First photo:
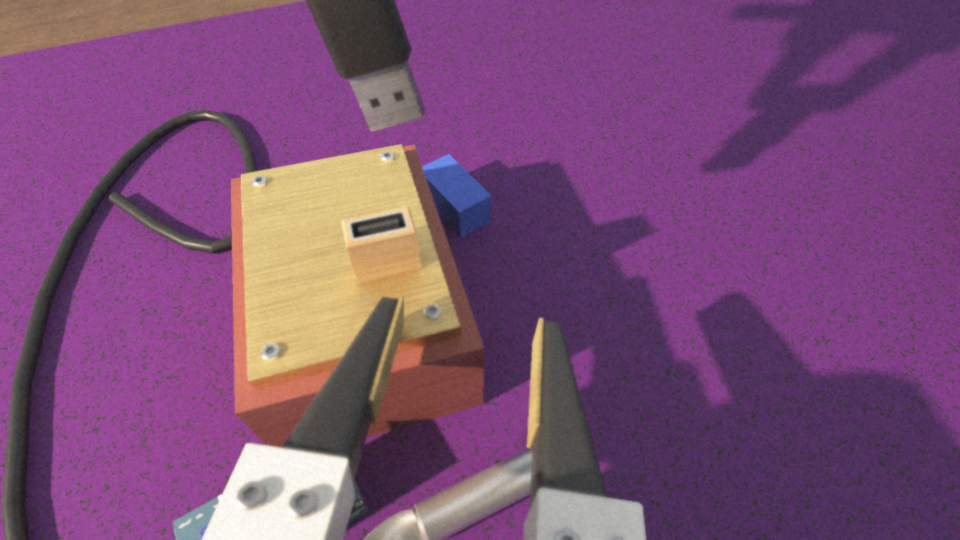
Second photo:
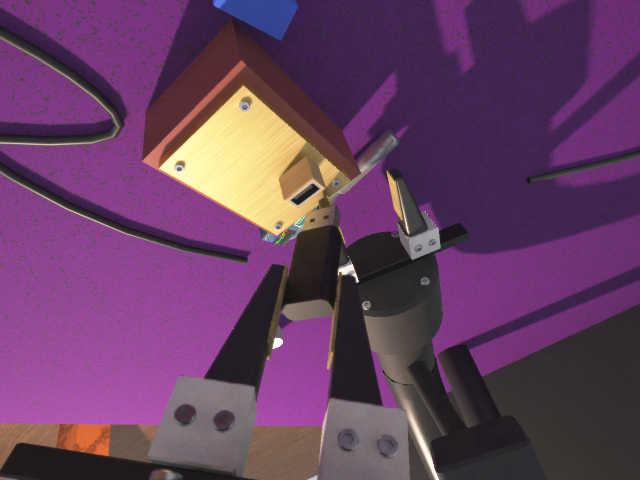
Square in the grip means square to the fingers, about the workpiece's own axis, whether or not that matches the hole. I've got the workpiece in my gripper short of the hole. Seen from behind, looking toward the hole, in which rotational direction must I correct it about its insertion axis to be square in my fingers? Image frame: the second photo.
Clockwise

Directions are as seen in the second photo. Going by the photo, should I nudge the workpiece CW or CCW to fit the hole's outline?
Nudge it 16° CCW.

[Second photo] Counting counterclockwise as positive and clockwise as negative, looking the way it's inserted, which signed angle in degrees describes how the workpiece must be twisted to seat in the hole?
16°

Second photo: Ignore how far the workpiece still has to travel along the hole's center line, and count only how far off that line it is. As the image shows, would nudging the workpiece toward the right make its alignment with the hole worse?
Yes

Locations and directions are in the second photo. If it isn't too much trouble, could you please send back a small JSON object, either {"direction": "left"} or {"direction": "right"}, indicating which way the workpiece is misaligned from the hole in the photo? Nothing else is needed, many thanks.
{"direction": "right"}

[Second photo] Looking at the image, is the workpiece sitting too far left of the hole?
No

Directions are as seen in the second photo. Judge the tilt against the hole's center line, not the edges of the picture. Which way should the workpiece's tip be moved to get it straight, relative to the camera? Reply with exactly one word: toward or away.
toward

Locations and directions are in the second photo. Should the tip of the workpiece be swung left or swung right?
It should be swung left.

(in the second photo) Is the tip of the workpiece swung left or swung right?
It's swung right.

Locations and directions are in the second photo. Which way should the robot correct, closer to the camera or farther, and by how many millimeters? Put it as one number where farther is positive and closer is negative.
+11.0 mm
